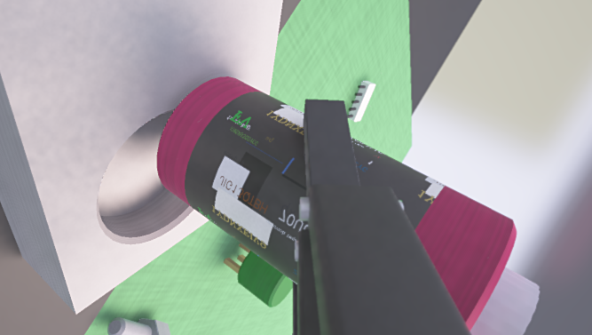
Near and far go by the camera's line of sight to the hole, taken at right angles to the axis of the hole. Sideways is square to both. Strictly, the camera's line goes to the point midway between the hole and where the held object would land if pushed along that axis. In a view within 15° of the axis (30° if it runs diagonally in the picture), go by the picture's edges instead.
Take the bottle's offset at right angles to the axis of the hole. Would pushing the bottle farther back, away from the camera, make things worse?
Yes
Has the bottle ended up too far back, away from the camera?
Yes
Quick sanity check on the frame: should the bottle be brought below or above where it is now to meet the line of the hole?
Below
